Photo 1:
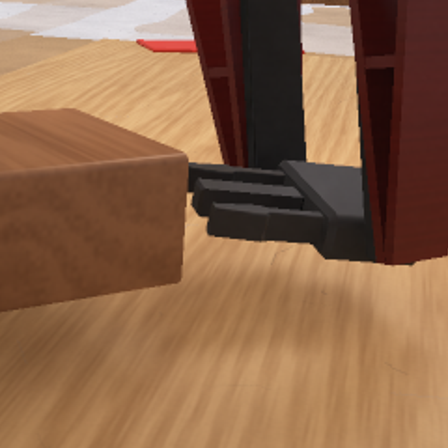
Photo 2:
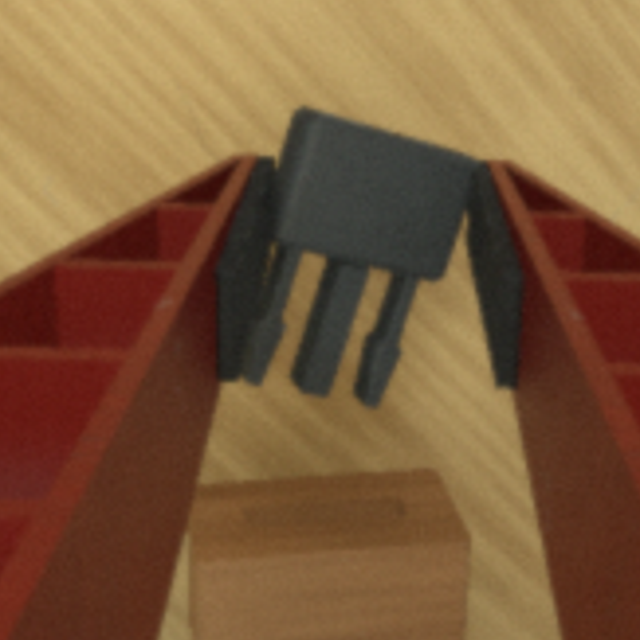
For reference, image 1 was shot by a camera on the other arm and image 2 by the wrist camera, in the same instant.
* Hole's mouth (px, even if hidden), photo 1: (120, 188)
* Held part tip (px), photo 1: (195, 197)
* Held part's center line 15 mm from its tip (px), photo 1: (282, 204)
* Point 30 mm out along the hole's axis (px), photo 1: (274, 171)
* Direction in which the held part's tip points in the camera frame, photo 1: [-0.98, -0.11, -0.18]
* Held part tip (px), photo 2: (307, 390)
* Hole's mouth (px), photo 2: (324, 511)
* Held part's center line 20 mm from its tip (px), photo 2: (355, 241)
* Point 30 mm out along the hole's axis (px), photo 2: (327, 291)
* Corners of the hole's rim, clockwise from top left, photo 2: (241, 506), (399, 495), (408, 516), (245, 528)
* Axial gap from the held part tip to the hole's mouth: 15.5 mm
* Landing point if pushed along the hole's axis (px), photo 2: (306, 499)
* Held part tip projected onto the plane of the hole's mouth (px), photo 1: (113, 206)
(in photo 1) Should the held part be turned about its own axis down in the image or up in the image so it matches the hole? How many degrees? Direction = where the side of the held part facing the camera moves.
9.1° up
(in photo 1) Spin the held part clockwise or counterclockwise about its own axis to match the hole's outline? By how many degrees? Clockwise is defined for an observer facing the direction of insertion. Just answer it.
9.1° clockwise
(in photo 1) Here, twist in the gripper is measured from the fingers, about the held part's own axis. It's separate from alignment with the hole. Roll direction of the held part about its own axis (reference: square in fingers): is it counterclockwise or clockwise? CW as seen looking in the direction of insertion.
Counterclockwise
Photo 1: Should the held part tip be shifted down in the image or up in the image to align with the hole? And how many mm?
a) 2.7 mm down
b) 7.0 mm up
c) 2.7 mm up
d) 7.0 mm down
c
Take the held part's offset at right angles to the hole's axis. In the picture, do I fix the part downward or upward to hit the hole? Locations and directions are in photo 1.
Fix it upward in the picture.
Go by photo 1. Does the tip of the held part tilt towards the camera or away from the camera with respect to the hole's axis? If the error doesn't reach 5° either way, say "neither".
Away
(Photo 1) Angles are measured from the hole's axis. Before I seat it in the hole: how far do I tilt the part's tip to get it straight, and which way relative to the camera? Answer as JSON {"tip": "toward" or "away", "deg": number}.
{"tip": "toward", "deg": 15.2}
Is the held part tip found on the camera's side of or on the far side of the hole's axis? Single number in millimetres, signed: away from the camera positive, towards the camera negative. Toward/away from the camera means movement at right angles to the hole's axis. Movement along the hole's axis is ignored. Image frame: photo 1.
2.8
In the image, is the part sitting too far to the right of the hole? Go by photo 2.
No
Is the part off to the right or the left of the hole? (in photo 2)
It's off to the left.
